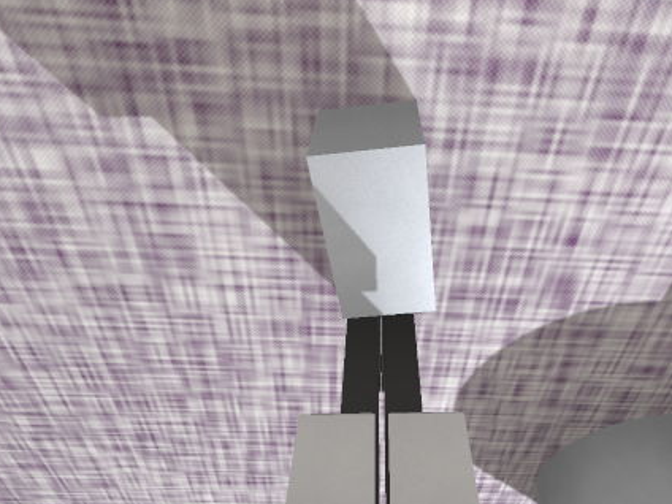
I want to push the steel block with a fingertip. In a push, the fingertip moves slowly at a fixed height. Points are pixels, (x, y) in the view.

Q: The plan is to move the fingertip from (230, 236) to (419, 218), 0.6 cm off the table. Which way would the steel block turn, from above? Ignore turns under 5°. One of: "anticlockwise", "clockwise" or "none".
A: anticlockwise
